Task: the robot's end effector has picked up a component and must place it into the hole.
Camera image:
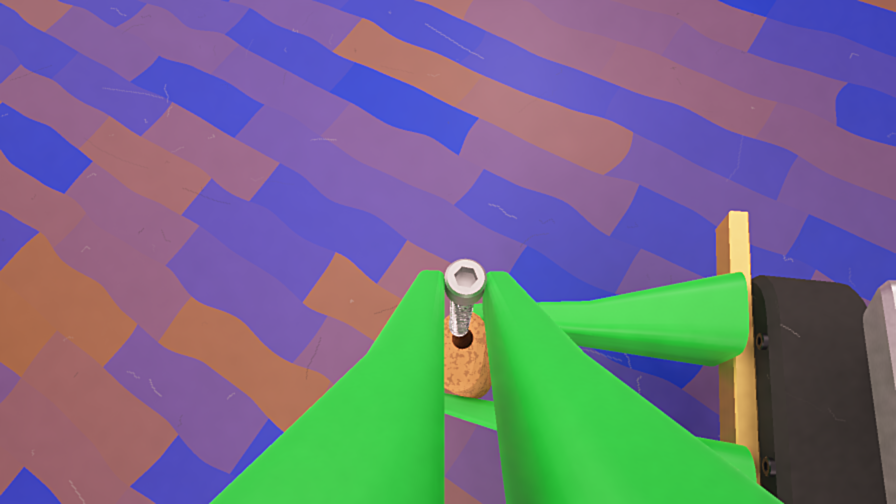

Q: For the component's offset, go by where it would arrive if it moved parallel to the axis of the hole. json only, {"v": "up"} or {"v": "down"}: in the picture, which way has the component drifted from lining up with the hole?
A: {"v": "up"}
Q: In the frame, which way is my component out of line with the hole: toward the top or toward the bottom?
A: top
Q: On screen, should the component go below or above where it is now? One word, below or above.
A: below
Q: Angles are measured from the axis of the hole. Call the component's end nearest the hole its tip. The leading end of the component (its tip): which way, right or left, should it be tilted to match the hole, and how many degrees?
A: Right, 12°
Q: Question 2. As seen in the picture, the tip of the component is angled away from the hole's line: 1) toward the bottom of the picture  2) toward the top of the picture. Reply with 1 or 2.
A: 1
